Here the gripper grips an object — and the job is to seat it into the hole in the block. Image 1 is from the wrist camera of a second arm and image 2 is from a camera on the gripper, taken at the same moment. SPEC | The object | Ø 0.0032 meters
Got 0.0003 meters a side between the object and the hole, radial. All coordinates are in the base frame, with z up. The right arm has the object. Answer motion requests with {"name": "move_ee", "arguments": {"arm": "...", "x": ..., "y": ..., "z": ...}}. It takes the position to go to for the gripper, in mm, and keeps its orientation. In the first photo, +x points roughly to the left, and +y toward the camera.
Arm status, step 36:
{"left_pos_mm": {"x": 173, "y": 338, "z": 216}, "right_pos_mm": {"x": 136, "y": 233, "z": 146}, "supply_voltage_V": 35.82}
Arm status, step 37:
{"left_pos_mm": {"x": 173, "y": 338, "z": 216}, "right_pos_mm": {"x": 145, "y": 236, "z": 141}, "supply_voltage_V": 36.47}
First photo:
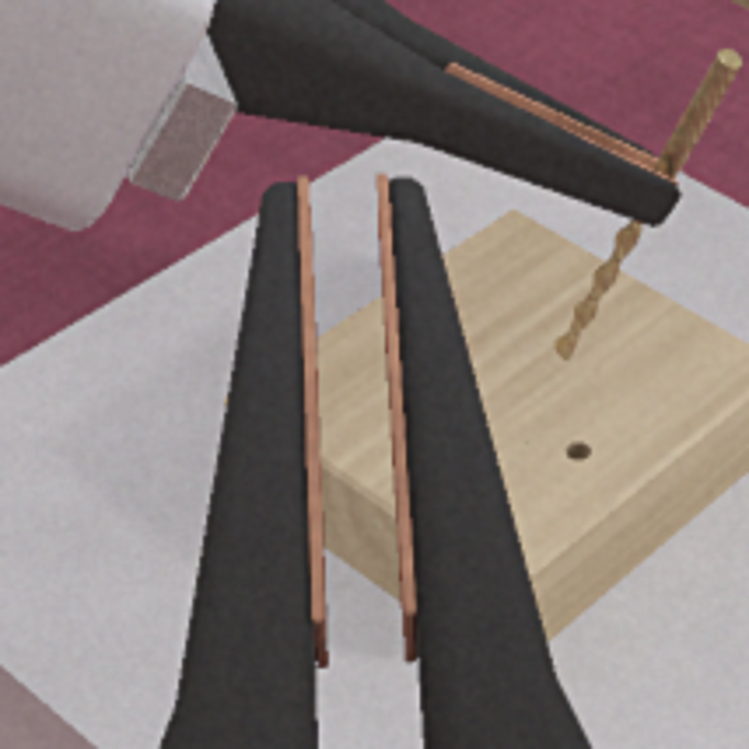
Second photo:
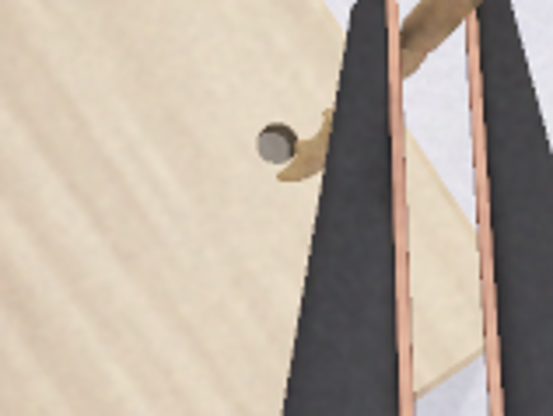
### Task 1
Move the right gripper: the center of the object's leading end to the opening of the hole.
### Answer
{"name": "move_ee", "arguments": {"arm": "right", "x": 142, "y": 235, "z": 120}}
